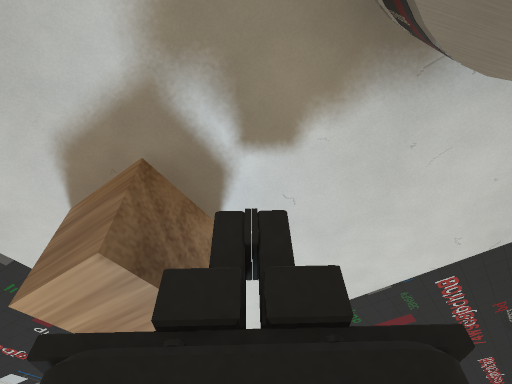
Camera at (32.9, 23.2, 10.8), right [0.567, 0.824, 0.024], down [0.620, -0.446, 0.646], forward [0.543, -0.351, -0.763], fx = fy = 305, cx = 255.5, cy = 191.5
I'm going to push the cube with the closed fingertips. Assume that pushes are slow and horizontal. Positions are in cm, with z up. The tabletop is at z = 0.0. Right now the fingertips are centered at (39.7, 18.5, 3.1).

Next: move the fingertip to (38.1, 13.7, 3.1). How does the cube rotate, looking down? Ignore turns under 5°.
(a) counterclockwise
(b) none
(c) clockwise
a
